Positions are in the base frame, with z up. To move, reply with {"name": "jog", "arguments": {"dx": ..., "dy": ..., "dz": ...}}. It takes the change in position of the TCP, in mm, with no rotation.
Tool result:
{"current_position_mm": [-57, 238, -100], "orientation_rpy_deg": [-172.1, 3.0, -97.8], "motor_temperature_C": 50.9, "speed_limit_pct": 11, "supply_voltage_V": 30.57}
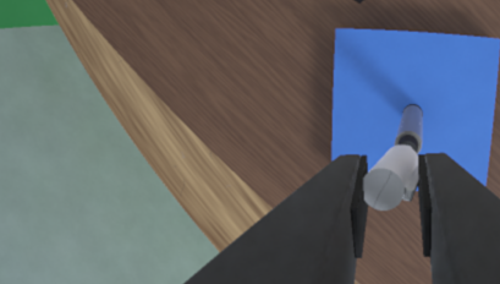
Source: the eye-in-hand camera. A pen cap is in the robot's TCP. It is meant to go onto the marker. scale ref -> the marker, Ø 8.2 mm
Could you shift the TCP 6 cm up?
{"name": "jog", "arguments": {"dx": 0, "dy": 0, "dz": 60}}
